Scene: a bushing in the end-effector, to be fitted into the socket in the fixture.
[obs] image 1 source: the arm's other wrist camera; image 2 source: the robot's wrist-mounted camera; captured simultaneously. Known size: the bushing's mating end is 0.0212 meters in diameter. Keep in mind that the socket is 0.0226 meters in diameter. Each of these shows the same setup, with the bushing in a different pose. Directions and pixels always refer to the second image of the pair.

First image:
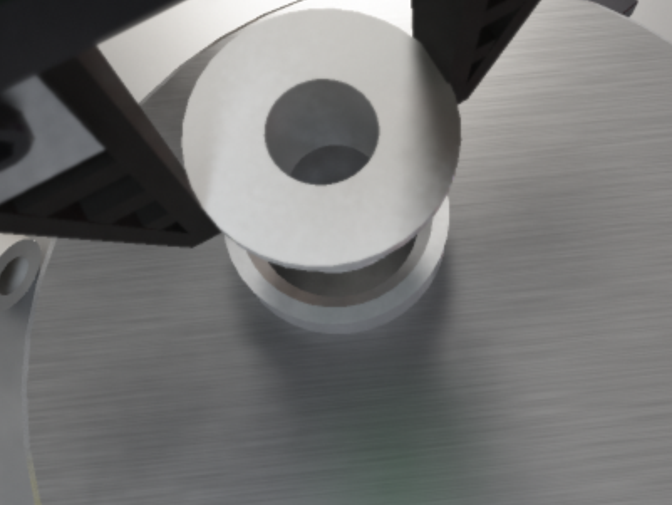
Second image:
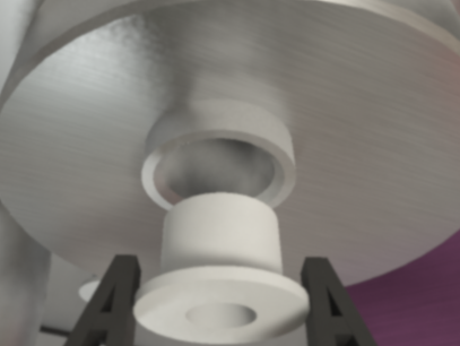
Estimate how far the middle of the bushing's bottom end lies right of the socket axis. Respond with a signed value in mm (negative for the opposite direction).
0

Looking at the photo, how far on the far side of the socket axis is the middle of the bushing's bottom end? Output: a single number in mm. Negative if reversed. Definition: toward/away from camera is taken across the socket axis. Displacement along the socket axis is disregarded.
1

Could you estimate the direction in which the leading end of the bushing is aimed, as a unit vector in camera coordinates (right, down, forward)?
[0.02, -0.79, 0.62]

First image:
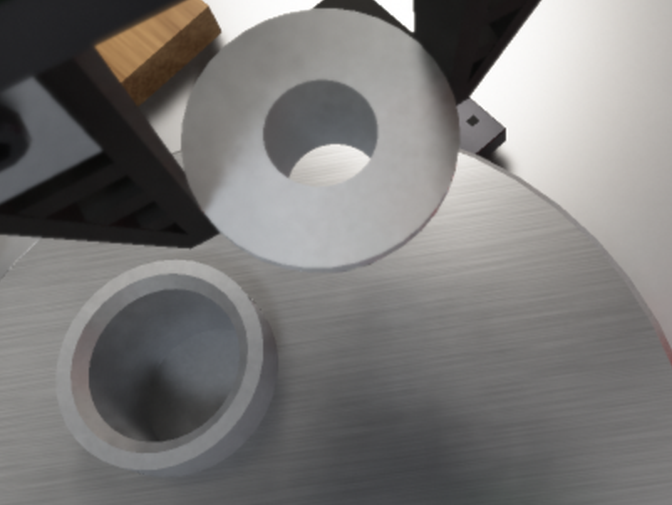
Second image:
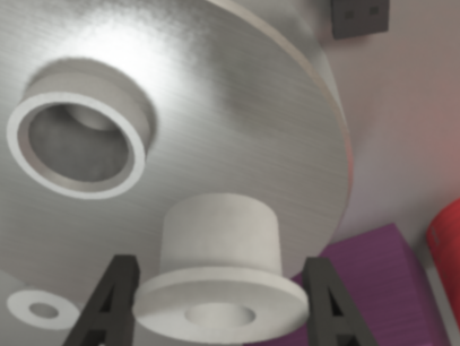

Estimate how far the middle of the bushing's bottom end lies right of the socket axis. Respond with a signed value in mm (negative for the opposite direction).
32

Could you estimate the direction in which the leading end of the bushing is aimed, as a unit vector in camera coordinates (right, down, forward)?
[0.03, -0.79, 0.61]

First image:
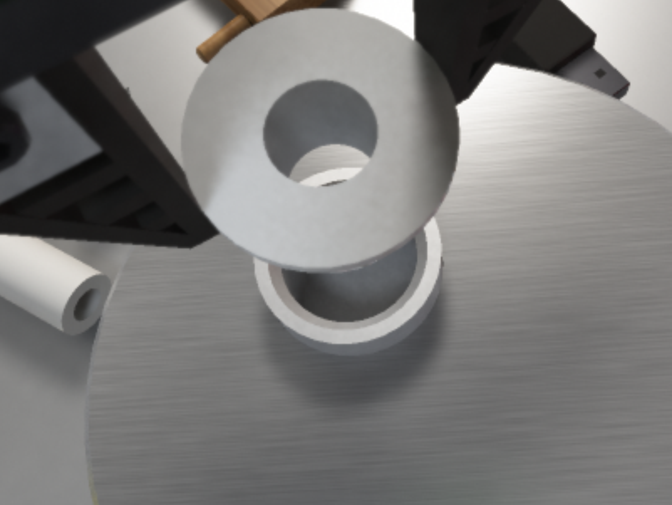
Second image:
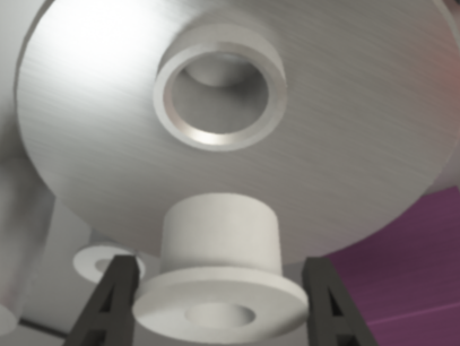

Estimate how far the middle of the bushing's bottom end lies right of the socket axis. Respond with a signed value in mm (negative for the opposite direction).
1

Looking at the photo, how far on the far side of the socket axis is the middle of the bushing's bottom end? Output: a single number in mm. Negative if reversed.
5

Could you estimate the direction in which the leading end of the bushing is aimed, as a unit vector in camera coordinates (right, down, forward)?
[0.03, -0.79, 0.61]

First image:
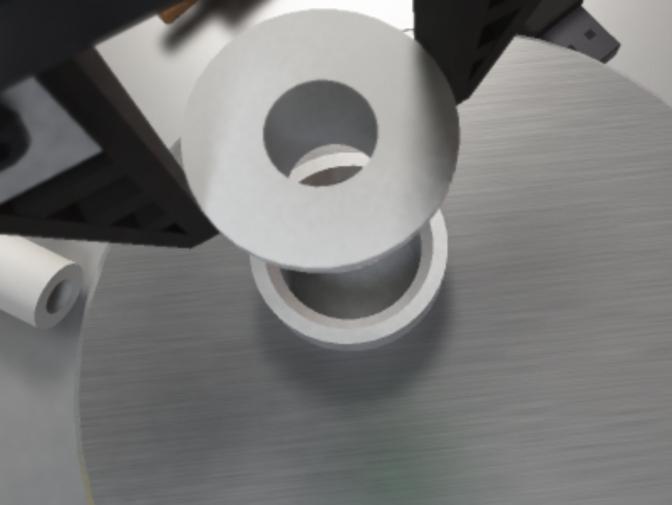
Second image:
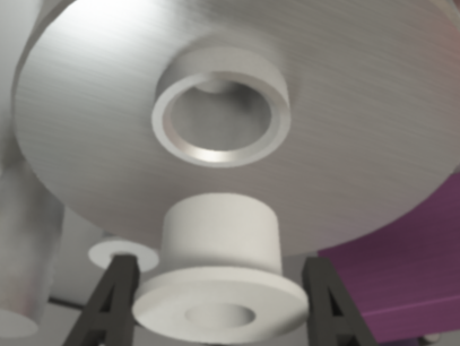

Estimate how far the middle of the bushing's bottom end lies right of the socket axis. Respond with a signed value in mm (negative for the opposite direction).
0

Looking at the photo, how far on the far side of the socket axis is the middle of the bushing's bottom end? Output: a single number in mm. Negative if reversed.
0

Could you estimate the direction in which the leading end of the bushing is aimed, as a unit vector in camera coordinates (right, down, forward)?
[0.03, -0.79, 0.61]

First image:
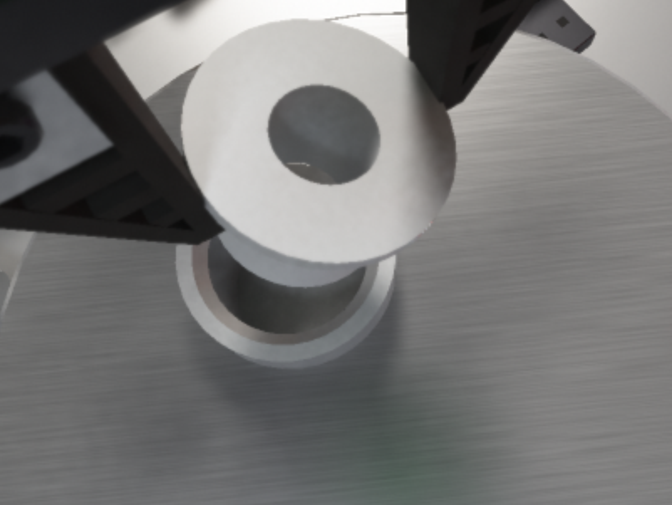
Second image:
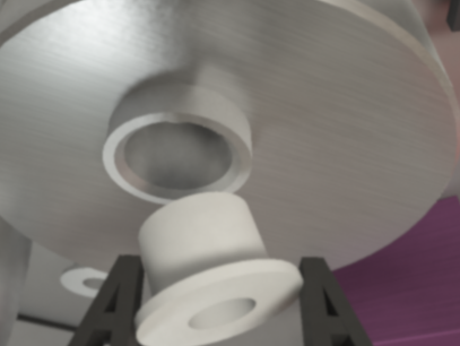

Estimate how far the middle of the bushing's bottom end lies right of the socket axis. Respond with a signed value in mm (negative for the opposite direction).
4

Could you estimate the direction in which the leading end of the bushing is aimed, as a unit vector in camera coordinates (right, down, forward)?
[-0.28, -0.77, 0.58]

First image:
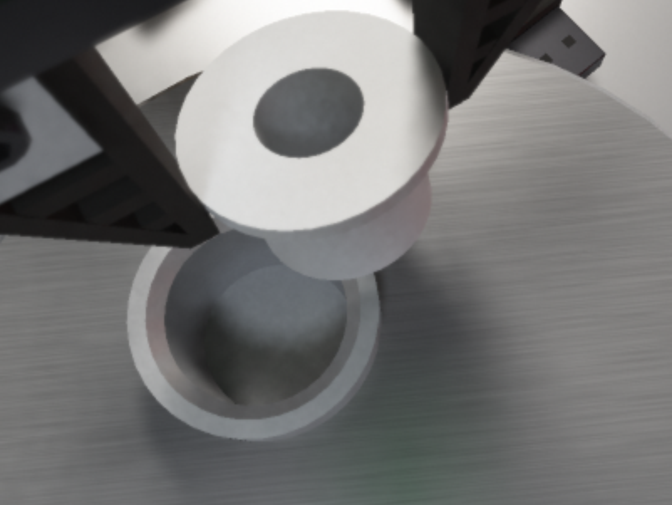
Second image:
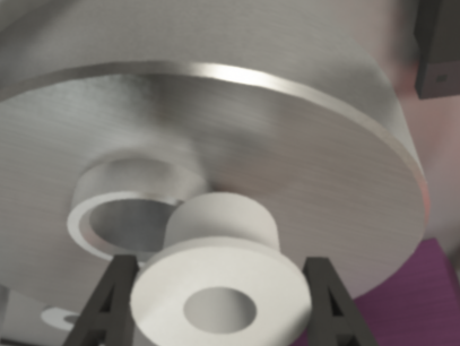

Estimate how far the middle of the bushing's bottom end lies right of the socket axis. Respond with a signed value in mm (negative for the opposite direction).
15

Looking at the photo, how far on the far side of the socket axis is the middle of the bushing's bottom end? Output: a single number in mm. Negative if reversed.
-7

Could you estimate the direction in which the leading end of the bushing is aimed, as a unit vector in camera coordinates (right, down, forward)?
[0.05, -0.57, 0.82]
